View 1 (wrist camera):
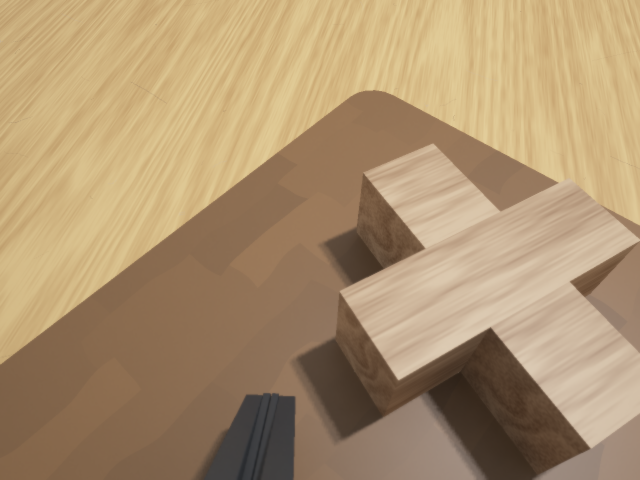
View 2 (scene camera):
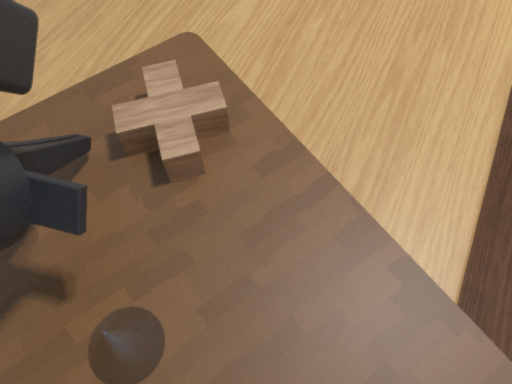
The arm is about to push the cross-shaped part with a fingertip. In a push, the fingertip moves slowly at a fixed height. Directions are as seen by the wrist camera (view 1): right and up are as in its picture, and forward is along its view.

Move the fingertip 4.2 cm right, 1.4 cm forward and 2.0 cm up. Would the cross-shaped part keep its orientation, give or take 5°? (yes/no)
yes

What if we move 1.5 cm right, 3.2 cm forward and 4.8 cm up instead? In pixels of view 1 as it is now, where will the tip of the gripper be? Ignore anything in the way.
(333, 207)

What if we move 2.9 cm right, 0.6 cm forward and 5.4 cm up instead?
(393, 175)
